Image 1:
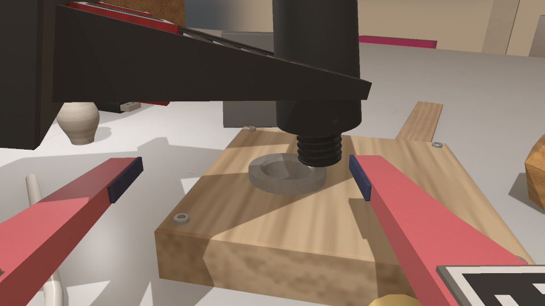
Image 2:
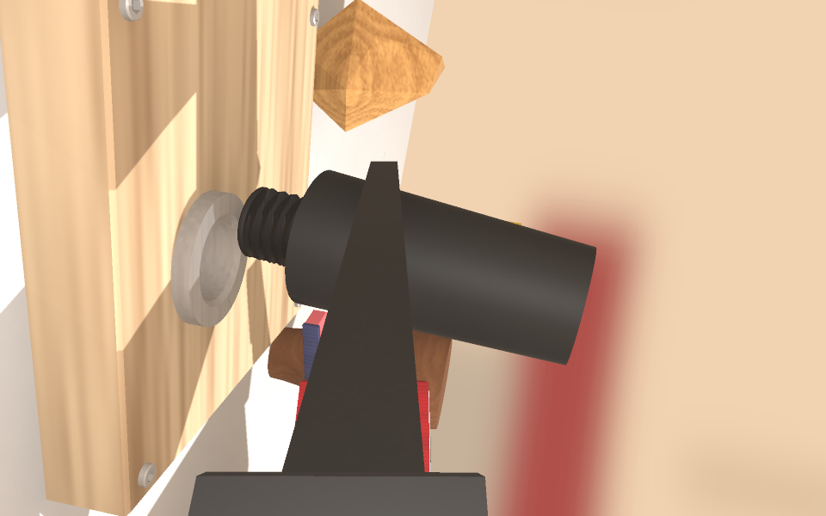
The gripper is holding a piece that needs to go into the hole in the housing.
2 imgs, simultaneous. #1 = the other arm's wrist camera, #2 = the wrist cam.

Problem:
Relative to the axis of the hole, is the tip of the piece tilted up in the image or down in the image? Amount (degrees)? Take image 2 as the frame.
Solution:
up, 5°
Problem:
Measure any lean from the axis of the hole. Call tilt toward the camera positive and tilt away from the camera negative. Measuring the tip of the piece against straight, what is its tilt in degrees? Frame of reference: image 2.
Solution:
-4°
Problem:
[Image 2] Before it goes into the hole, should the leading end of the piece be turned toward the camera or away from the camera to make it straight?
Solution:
toward
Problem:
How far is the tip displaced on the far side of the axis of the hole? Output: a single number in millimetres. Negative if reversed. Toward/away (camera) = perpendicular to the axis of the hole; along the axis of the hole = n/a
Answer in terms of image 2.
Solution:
8
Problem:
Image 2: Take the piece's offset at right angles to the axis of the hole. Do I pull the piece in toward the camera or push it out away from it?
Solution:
Pull it in toward the camera, 8 mm.
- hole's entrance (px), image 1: [287, 167]
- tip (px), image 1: [319, 158]
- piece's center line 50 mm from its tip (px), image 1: [314, 9]
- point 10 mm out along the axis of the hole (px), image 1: [288, 141]
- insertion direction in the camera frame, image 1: [-0.03, 0.93, 0.37]
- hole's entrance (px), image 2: [221, 260]
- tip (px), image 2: [254, 221]
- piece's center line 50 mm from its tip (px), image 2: [480, 279]
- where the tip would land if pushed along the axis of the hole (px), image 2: [244, 219]
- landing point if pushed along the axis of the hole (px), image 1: [319, 164]
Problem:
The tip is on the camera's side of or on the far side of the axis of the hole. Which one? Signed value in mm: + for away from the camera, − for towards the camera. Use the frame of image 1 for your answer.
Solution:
5
